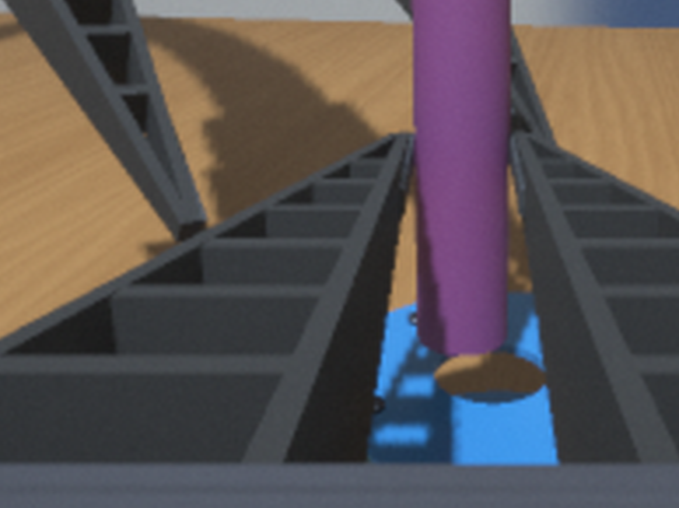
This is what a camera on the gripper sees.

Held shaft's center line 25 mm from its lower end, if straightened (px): [462, 206]
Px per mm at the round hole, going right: 5.3
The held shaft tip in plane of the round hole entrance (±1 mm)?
No
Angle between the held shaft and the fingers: 89°
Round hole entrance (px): [491, 371]
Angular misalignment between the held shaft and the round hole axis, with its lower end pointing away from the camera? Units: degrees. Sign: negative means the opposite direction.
0
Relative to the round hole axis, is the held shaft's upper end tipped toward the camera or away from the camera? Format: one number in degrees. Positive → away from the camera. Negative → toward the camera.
0
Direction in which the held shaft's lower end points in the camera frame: [0.00, 0.97, 0.24]
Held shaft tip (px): [462, 332]
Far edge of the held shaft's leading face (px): [463, 311]
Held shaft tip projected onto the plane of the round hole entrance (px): [462, 366]
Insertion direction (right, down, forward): [0.00, 0.97, 0.23]
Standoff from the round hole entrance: 7 mm
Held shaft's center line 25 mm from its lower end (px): [462, 207]
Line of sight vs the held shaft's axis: 62°
